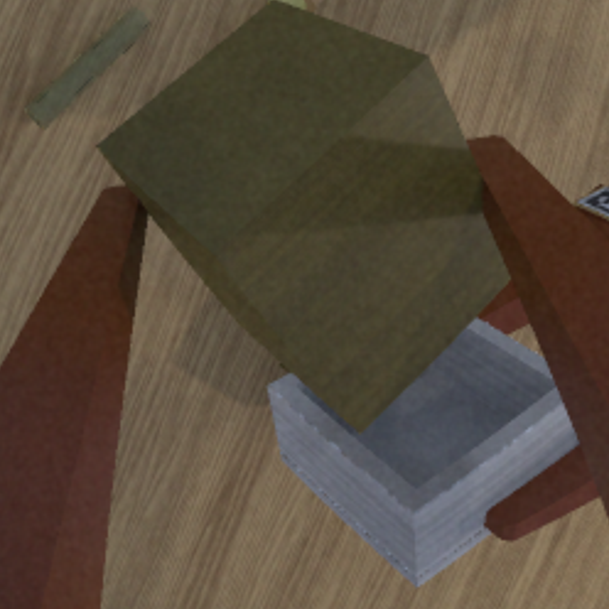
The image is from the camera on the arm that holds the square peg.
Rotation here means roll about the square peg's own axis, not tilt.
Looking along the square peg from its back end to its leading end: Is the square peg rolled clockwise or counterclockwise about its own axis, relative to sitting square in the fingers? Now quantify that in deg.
33° counterclockwise
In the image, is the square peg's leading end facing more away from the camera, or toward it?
Away
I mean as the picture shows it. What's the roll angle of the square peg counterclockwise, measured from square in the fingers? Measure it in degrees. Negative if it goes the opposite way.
33
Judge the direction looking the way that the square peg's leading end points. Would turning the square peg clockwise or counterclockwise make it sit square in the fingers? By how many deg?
33° clockwise
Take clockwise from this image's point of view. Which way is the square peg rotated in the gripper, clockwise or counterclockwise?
Counterclockwise
